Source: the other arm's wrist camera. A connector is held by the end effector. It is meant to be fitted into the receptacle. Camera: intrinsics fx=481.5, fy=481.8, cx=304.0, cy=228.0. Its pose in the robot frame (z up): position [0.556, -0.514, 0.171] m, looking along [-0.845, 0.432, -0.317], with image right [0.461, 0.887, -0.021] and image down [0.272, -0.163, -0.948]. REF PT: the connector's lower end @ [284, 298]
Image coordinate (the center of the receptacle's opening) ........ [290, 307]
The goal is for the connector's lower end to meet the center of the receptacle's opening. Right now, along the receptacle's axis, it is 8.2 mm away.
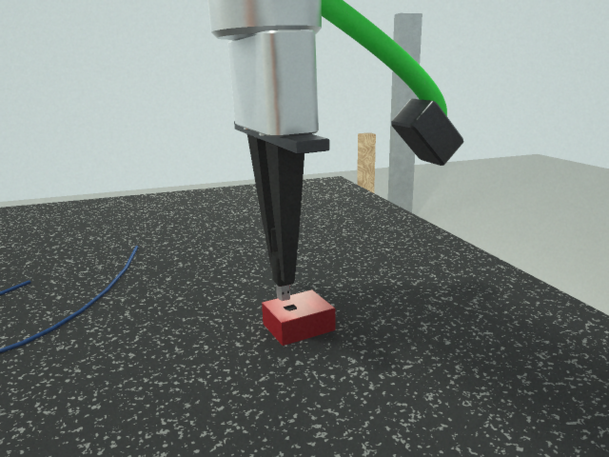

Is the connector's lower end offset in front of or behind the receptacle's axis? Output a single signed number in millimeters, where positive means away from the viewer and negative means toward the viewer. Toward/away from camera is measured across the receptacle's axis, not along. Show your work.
Leading end at [284, 298], receptacle at [290, 307]
Gap along the axis ≈ 8.2 mm
Pushed straight in, it lands at [284, 309]
Its miss has a component of 1.2 px toward the viewer
Scale that way ≈ 0.7 px/mm
Offset = 1.2 / 0.7 = 1.7 mm
So: -1.7
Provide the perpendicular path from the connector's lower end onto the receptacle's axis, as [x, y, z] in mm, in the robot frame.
[0.2, 4.4, 0.0]
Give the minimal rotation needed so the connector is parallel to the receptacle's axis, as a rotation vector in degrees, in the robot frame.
[-1, 0, 0]
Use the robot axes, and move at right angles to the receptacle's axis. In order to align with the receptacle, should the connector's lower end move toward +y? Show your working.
Move to the right ≈ 4.1 mm, along [0.42, 0.91, 0.00]
Move away from the viewer ≈ 1.7 mm, along [-0.91, 0.42, 0.00]
y: 4.1 × 0.91 + 1.7 × 0.42 = 4.4 mm
So: yes
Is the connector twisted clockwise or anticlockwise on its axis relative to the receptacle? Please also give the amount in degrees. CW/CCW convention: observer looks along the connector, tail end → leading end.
Unclear from this view: probably between 33° clockwise and 7° anticlockwise. A closer look or another angle would help.
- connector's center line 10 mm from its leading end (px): [283, 284]
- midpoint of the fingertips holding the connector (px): [282, 275]
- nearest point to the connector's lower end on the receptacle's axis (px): [290, 296]
